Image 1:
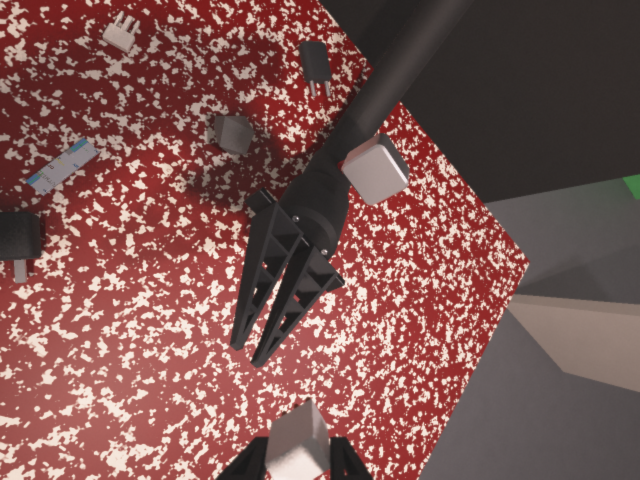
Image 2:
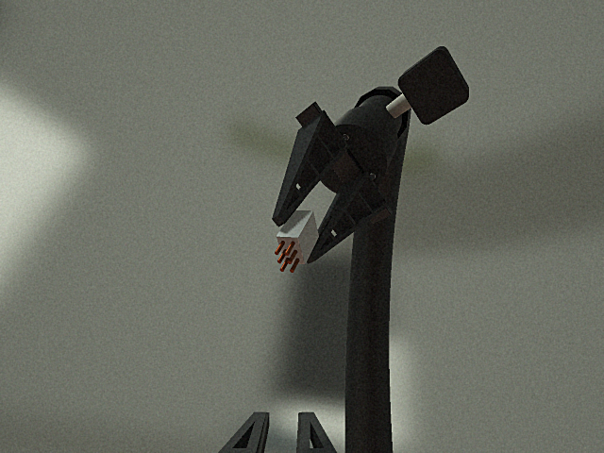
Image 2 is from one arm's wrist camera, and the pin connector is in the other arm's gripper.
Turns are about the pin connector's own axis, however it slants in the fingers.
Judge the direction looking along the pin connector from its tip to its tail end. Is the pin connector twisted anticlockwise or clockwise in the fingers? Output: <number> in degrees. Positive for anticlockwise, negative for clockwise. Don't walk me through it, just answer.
-29
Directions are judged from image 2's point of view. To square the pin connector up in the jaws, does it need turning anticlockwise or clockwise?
Anticlockwise
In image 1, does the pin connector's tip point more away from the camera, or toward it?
Away
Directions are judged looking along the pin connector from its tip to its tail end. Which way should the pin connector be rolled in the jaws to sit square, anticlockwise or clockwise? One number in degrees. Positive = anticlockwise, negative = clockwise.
29
